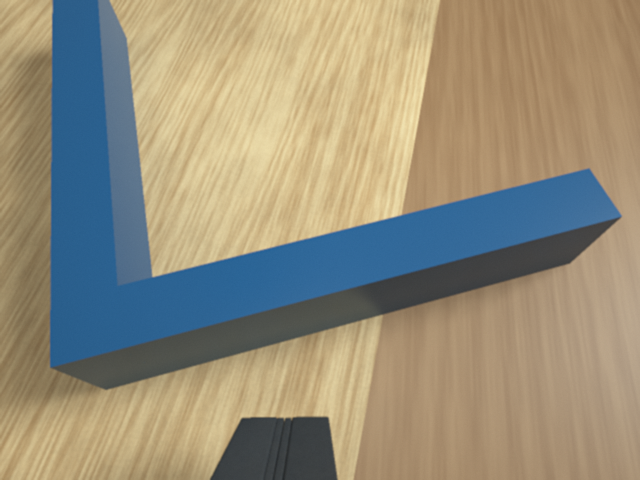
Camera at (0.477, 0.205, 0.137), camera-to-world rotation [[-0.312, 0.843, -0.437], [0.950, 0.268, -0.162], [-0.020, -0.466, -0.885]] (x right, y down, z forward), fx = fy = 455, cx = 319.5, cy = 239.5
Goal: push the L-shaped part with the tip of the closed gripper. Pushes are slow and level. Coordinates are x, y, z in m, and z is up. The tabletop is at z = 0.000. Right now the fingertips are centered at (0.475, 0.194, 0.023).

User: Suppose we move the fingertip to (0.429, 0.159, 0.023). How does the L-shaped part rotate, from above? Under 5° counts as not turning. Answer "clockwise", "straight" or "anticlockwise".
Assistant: straight

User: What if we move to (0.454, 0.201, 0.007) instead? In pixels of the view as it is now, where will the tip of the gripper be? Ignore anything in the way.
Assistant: (343, 387)

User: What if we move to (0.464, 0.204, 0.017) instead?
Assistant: (344, 423)
